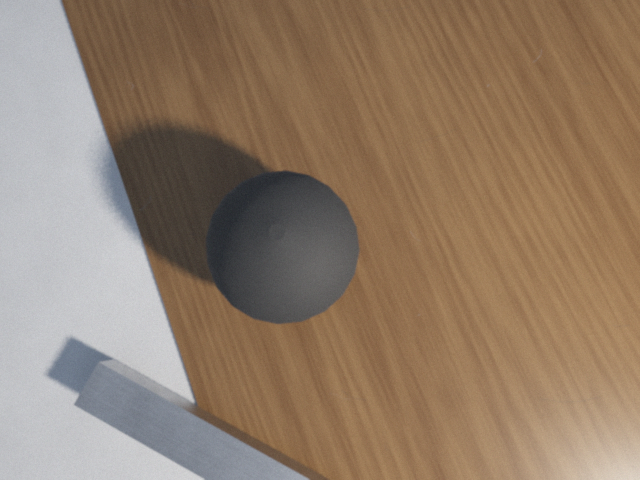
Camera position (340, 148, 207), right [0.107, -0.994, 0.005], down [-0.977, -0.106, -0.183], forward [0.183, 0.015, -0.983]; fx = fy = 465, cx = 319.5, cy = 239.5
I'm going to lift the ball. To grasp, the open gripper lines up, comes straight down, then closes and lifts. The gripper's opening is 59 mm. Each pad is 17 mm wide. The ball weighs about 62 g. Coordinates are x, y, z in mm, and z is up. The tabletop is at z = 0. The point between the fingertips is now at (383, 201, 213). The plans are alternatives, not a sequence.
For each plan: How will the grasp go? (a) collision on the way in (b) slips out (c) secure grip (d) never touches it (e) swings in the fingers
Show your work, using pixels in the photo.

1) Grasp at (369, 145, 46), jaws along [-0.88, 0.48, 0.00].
Open fingertips: (286, 312) and (381, 177)
Their height above the table: 46 mm
Way in: a finger hits the ball at (264, 298).
Answer: a

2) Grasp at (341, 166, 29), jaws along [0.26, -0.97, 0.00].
Open fingertips: (192, 329) and (347, 306)
Their height above the table: 29 mm
Way in: a finger hits the ball at (346, 279).
Answer: a

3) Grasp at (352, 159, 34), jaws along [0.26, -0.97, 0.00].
Open fingertips: (210, 301) and (368, 277)
Their height above the table: 34 mm
Way in: clear.
The fingers overlap it by 23 mm from their tips.
Width at the pads: 53 mm
Once gripped, the pads press on it about 20° from head-on.
Weight: about 62 g
Center of mass: (283, 247), 17 mm horizontally from the middle of where it's gripped
The pads can hold that.
Answer: c
